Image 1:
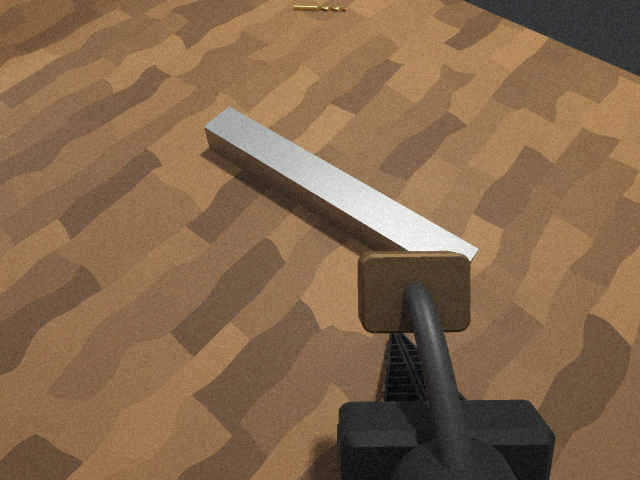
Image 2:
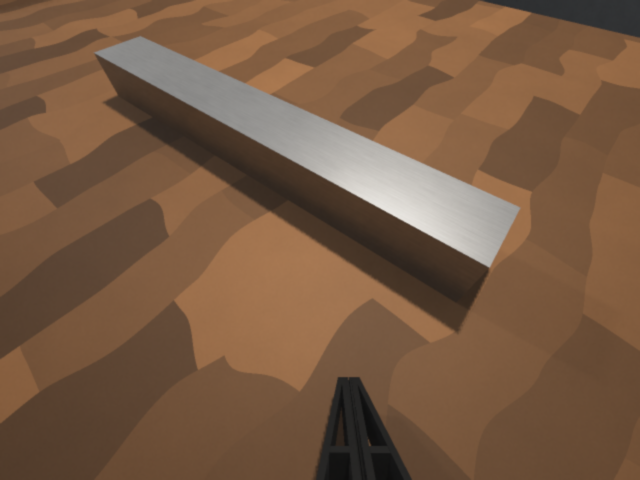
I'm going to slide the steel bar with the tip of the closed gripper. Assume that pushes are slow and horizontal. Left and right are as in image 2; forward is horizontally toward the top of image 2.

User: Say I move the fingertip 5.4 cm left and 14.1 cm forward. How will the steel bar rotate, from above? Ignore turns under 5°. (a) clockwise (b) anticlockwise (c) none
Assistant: c
